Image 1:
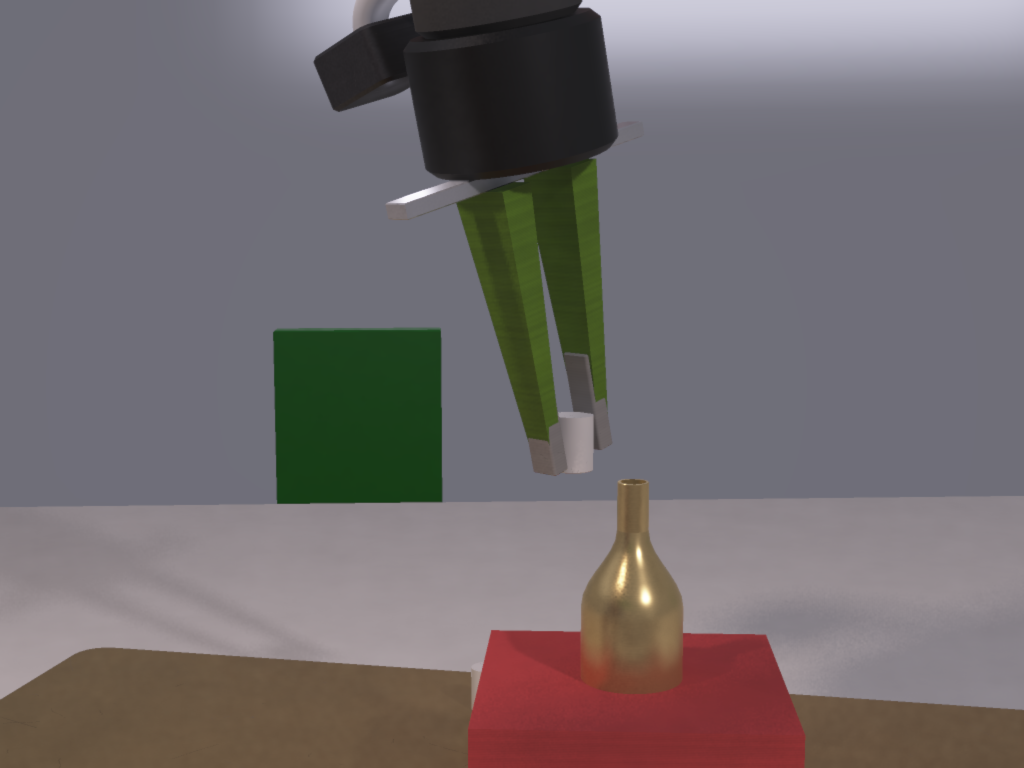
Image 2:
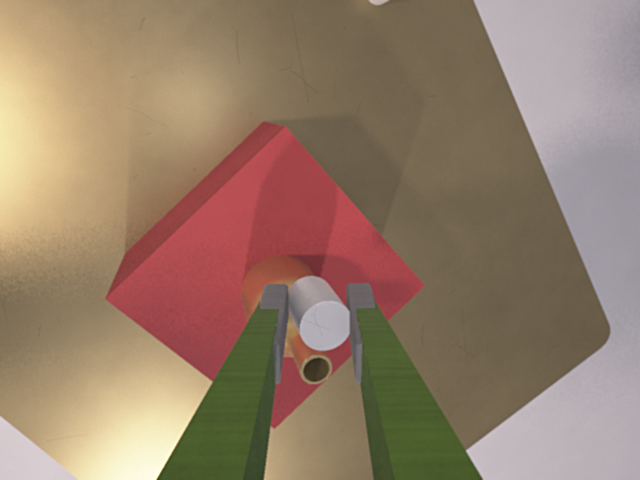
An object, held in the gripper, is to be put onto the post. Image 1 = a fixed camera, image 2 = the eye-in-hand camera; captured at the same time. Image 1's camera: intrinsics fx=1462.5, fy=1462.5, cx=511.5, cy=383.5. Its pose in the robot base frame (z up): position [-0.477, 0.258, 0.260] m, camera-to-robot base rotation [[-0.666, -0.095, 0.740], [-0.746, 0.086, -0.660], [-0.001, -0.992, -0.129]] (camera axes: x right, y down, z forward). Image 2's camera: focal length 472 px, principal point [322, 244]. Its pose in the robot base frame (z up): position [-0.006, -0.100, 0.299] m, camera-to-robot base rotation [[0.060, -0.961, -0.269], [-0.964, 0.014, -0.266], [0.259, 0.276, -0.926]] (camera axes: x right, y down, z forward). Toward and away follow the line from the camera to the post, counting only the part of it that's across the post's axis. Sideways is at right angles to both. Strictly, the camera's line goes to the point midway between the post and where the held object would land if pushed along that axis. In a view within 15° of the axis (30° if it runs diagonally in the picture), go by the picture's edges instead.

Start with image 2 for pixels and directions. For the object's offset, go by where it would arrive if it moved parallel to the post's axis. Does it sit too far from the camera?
No.
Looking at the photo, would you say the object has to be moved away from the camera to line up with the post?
Yes
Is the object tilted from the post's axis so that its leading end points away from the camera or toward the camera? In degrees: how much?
0 degrees
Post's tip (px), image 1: [633, 481]
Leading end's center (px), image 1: [572, 469]
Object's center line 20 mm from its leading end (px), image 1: [572, 419]
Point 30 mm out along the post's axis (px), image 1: [634, 404]
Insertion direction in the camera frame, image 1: [0.00, 0.99, 0.13]
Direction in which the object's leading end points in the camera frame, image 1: [0.00, 0.99, 0.13]
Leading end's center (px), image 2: [309, 298]
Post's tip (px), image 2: [316, 369]
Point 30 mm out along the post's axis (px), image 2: [340, 420]
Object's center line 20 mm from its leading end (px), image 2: [324, 323]
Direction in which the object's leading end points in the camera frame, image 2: [-0.26, -0.28, 0.92]
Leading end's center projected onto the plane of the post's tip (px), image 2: [308, 297]
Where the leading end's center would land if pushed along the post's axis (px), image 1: [572, 472]
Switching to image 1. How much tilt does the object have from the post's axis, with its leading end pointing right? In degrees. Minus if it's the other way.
0
